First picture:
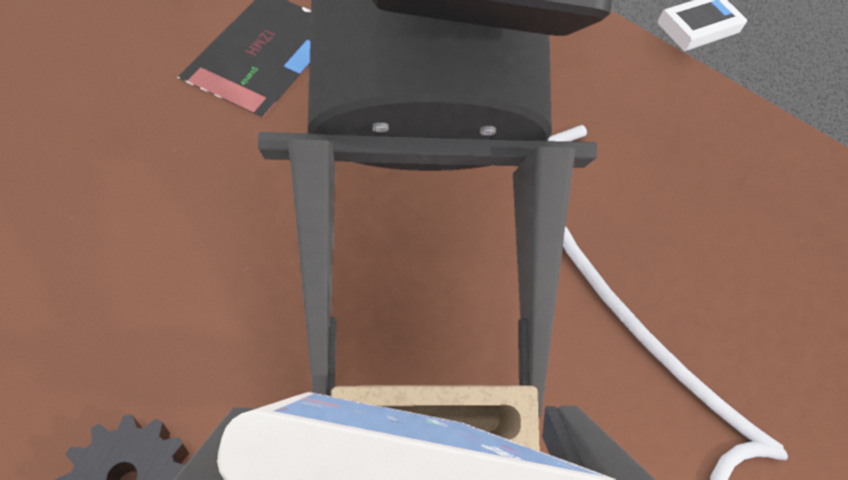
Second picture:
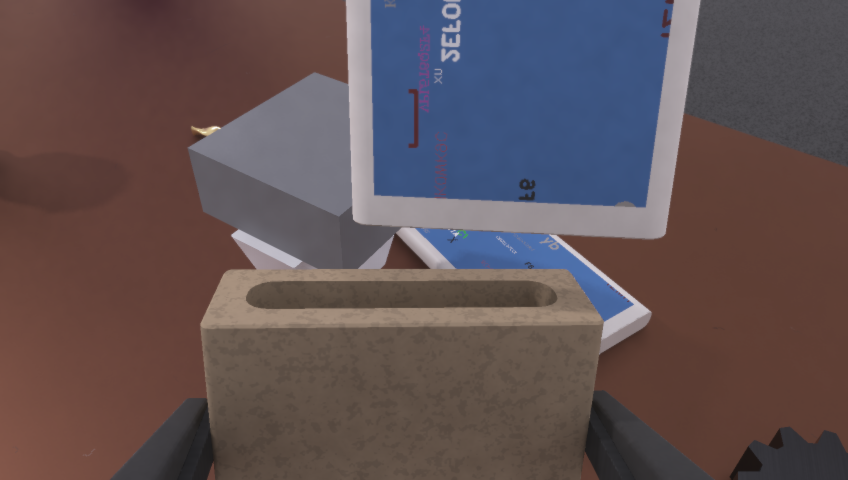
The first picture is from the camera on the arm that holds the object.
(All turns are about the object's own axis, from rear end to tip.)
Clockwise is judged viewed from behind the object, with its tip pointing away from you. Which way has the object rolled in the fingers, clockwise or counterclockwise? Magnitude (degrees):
clockwise, 11°

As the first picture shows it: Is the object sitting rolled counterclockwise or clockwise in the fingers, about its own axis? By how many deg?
clockwise, 11°

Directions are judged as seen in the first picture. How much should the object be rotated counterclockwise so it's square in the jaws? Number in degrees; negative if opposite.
+11
